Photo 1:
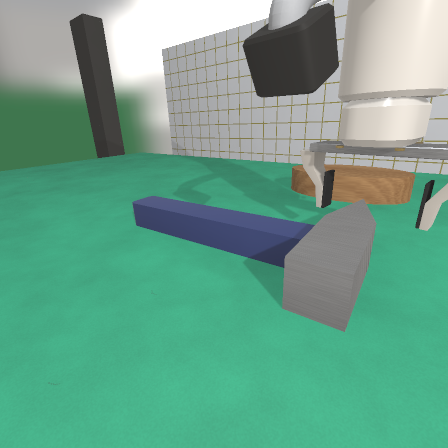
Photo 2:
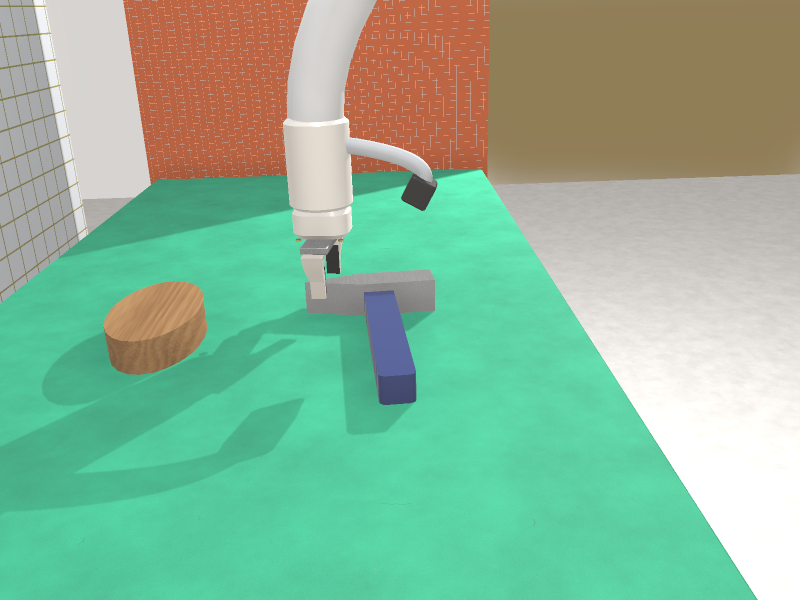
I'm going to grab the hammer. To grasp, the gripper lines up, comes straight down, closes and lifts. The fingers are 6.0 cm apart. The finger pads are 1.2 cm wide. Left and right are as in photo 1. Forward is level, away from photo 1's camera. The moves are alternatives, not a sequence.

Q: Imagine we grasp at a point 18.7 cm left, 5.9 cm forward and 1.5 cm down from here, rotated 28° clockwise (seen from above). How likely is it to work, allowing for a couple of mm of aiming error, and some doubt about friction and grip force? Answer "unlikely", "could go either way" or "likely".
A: unlikely

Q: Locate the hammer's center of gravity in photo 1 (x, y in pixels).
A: (324, 249)

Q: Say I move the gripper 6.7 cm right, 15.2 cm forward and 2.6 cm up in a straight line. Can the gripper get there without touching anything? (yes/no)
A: yes
